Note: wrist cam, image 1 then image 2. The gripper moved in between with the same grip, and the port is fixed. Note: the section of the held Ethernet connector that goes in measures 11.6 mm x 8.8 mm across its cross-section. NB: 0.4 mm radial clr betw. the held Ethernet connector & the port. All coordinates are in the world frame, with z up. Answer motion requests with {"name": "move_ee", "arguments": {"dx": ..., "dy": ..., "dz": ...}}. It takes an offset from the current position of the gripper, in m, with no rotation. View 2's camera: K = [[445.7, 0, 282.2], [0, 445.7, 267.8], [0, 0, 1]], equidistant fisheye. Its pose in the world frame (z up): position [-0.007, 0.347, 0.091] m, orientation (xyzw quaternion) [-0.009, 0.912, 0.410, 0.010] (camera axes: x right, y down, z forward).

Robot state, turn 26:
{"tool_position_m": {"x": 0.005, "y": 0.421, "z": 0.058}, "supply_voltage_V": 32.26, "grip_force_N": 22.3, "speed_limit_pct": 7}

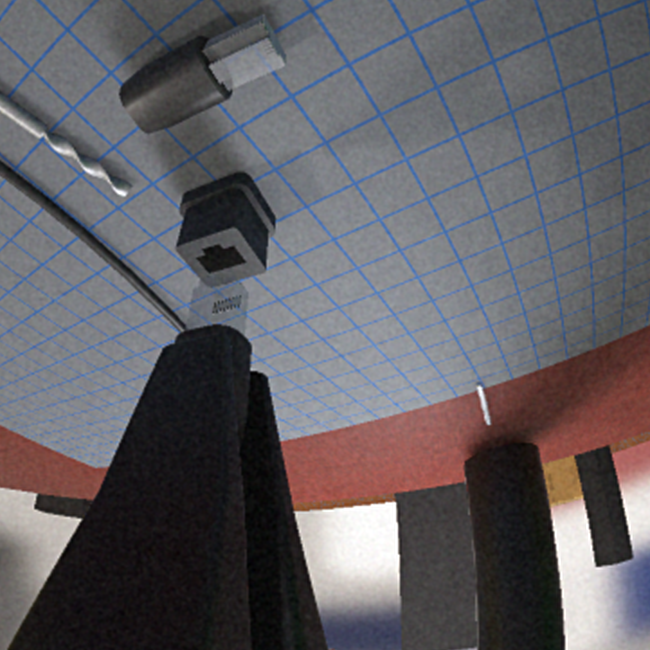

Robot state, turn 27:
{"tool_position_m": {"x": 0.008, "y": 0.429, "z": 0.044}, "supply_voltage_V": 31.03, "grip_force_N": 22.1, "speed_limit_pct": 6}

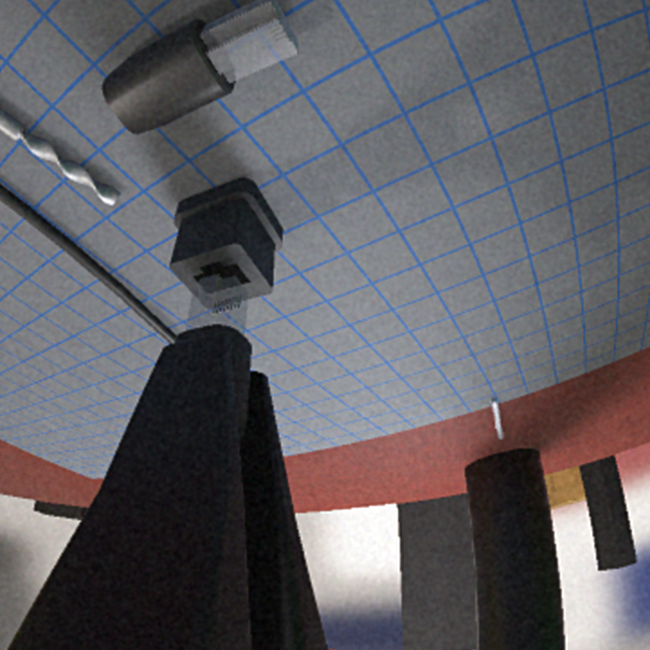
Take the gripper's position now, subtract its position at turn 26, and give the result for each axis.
{"x": 0.003, "y": 0.008, "z": -0.014}
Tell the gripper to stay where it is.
{"name": "move_ee", "arguments": {"dx": 0.000, "dy": 0.000, "dz": 0.000}}
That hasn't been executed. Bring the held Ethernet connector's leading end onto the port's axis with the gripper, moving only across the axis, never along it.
{"name": "move_ee", "arguments": {"dx": 0.000, "dy": 0.000, "dz": 0.000}}
